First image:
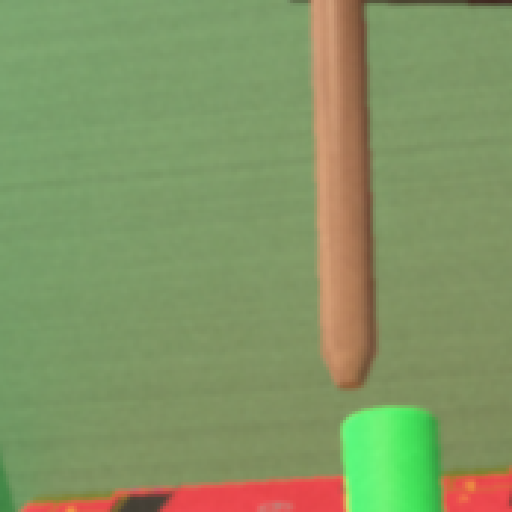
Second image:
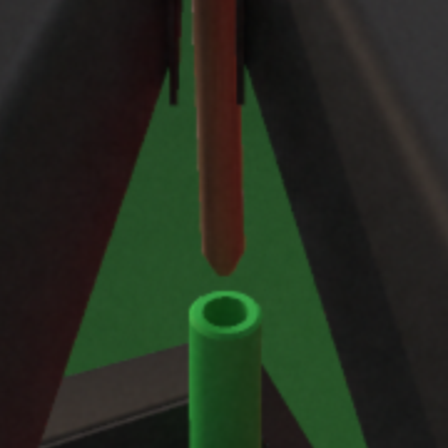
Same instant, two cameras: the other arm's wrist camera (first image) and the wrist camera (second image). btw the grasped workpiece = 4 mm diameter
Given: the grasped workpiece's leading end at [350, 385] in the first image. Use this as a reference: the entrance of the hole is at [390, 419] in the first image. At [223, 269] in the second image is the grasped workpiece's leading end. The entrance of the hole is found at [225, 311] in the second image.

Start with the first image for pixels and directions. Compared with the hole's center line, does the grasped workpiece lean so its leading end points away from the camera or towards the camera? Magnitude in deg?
1° away

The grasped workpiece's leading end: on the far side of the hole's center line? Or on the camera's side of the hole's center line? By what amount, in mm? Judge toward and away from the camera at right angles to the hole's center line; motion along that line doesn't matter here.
0 mm

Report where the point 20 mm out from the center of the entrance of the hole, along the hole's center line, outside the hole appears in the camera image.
[372, 152]

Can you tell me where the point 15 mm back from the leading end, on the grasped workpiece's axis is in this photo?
[343, 182]

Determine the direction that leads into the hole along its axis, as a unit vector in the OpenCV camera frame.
[0.07, 0.99, -0.13]

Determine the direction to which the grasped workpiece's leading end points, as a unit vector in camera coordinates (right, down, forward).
[0.04, 0.99, -0.11]

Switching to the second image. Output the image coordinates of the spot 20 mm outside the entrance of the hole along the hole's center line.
[225, 123]

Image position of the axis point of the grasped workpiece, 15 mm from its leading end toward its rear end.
[219, 133]

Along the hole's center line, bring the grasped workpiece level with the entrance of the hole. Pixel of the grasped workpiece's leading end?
[224, 292]

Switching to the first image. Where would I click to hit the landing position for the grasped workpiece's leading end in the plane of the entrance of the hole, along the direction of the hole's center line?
[352, 420]
